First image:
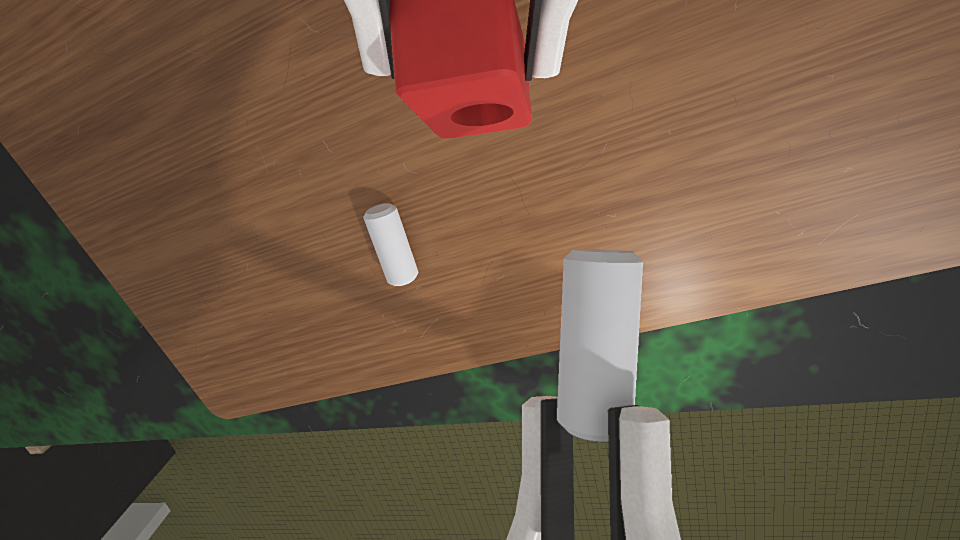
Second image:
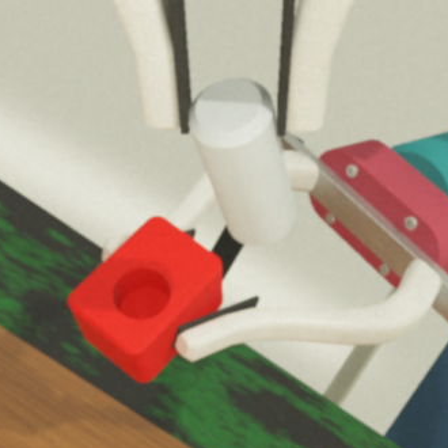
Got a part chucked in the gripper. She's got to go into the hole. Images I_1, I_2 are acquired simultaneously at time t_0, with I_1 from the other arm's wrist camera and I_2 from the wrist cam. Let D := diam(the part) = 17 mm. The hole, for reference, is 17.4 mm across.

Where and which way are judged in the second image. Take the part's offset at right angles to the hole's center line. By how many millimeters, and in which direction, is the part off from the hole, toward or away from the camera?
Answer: 5.8 mm toward the camera
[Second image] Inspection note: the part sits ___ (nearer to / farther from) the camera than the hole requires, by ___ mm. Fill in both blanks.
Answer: Nearer to, 5.8 mm
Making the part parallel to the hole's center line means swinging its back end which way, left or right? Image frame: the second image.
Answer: right
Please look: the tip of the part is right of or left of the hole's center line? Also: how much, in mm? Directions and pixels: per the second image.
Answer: right, 34.4 mm
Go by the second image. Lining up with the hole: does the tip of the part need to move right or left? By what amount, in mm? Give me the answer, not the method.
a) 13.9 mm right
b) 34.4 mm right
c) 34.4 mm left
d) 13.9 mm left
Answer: c
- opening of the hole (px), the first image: (482, 115)
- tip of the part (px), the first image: (603, 250)
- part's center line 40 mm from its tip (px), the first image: (594, 426)
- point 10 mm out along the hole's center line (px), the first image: (485, 151)
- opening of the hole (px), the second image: (141, 293)
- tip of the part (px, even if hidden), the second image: (262, 220)
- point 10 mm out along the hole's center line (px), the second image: (137, 277)
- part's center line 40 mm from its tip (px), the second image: (228, 107)
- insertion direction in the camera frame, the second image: [0.00, 0.37, 0.93]
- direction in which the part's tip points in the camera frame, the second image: [0.18, 0.36, 0.91]
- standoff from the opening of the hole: 41.7 mm
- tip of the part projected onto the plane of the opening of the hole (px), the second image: (258, 298)
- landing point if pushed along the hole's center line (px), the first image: (584, 66)
